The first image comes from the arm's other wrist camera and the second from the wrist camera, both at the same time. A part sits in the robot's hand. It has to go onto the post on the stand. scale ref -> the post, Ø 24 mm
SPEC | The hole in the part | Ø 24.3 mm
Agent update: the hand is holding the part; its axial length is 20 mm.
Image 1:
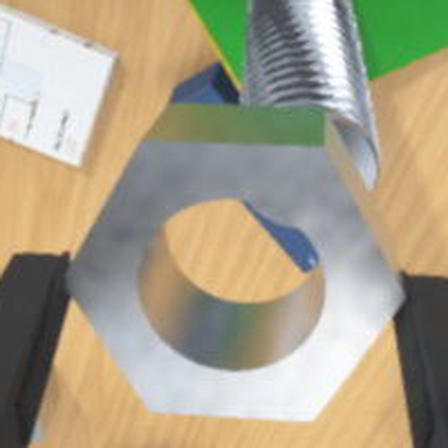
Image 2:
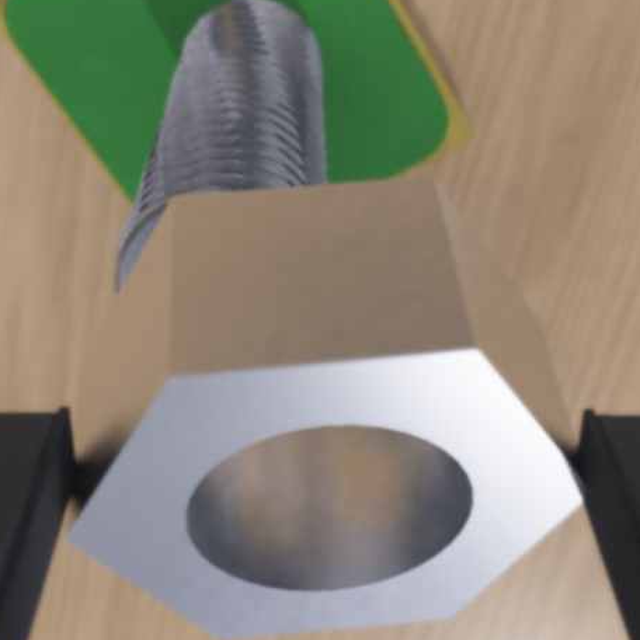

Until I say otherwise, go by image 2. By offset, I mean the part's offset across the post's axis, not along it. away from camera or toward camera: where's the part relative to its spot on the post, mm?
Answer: toward camera, 2.7 mm
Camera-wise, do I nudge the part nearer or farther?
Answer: farther
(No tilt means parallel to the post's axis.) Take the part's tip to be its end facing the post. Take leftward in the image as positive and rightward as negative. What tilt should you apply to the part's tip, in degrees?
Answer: -5°
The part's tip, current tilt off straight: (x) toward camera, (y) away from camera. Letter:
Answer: x
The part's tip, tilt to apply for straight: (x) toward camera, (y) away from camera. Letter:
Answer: y
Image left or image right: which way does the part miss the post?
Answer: Image right
